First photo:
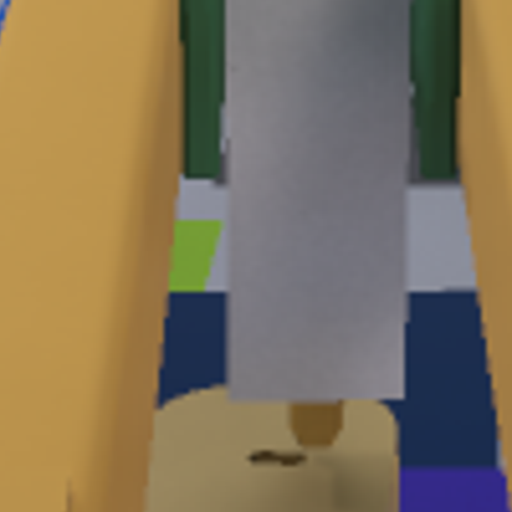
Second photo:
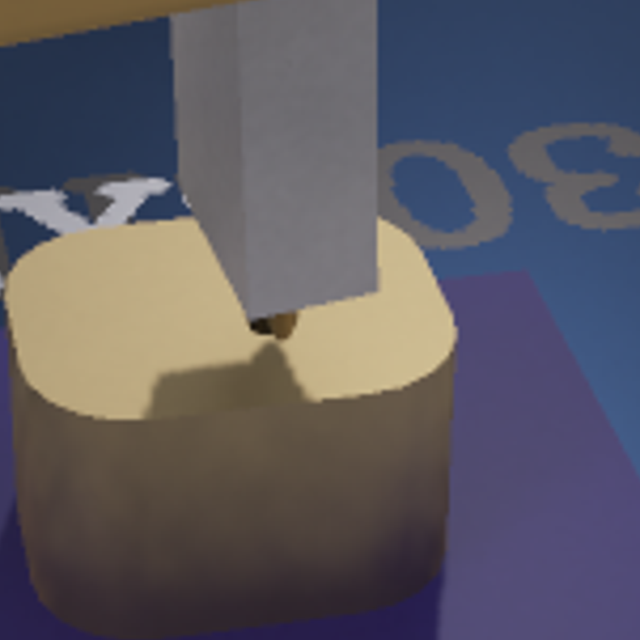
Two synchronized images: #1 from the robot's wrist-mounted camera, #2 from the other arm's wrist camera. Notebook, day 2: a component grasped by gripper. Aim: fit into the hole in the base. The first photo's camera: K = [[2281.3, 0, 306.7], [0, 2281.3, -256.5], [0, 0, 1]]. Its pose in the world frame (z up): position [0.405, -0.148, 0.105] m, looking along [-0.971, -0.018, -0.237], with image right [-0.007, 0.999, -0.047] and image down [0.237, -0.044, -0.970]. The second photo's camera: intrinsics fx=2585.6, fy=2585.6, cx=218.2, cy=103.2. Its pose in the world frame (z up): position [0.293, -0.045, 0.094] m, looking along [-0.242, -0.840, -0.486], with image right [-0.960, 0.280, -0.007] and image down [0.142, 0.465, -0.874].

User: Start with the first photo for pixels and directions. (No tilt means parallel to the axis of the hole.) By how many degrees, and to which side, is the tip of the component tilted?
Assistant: 3° to the left
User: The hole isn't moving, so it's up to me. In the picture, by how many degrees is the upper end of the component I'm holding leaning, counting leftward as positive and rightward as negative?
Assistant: -3°
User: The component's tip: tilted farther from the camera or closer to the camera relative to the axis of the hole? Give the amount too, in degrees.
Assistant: farther, 3°
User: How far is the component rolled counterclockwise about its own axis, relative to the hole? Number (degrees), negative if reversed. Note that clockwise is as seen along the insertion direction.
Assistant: +6
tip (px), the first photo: (316, 444)
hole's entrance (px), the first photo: (277, 458)
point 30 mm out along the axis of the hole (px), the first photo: (254, 60)
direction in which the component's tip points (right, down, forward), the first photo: [0.00, 0.96, 0.28]
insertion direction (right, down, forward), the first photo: [0.05, 0.97, 0.24]
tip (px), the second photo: (278, 327)
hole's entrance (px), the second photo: (260, 313)
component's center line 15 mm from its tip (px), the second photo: (271, 83)
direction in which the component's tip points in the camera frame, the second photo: [0.04, 0.84, 0.54]
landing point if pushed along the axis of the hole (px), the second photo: (278, 341)
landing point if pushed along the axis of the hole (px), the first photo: (316, 455)
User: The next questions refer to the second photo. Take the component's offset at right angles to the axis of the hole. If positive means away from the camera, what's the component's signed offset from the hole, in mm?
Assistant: -3 mm
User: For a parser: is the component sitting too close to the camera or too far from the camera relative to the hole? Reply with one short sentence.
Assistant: It is too close to the camera.
